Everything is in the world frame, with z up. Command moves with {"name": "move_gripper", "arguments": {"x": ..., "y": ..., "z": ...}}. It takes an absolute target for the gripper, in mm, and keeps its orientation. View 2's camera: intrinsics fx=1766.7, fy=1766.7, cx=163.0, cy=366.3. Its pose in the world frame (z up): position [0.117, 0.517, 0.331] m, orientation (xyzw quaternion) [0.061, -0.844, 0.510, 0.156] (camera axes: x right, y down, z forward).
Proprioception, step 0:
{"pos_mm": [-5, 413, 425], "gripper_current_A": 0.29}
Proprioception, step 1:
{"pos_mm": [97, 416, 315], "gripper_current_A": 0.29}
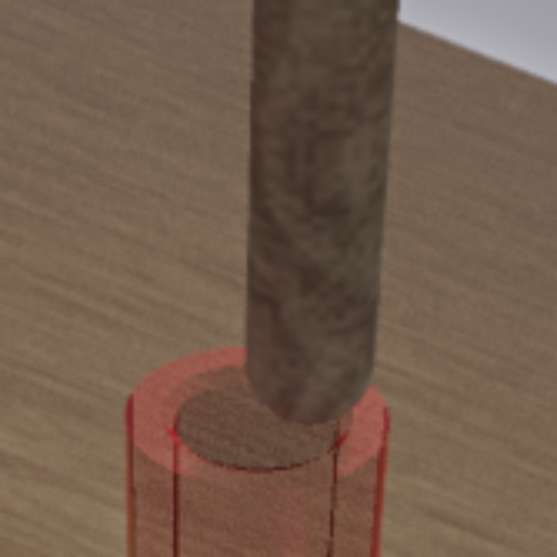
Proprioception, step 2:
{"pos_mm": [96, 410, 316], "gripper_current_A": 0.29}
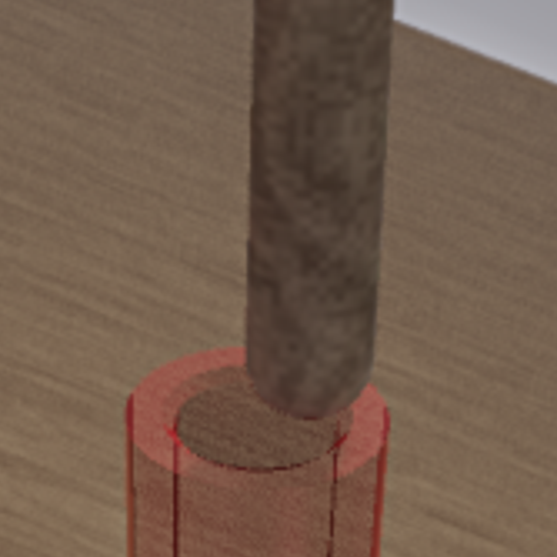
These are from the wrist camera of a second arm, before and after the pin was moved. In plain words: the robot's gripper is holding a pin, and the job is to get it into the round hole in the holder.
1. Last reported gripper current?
0.29 A
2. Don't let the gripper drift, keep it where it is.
{"name": "move_gripper", "arguments": {"x": 96, "y": 410, "z": 316}}
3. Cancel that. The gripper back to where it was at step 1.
{"name": "move_gripper", "arguments": {"x": 97, "y": 416, "z": 315}}
